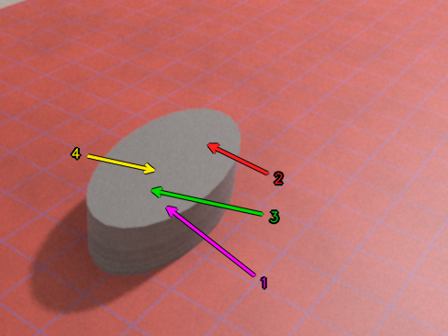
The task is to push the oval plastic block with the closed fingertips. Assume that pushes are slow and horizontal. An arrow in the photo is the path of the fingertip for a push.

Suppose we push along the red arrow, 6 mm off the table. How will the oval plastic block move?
It slides, and turns counterclockwise by about 20° (seen from above).
